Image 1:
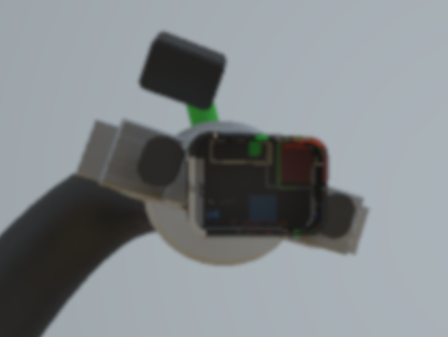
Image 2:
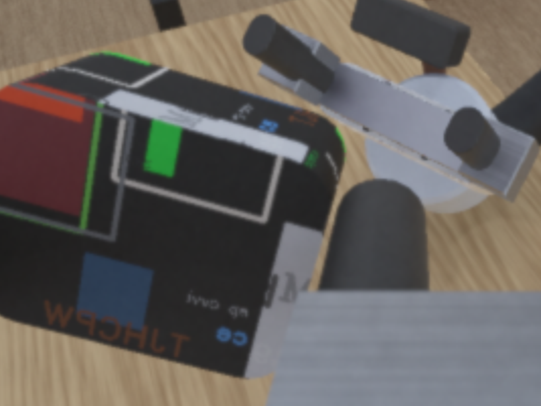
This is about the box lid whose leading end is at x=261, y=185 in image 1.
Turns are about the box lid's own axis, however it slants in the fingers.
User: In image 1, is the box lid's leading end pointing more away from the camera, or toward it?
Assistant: Toward
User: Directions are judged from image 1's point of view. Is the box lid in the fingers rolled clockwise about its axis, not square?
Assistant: No
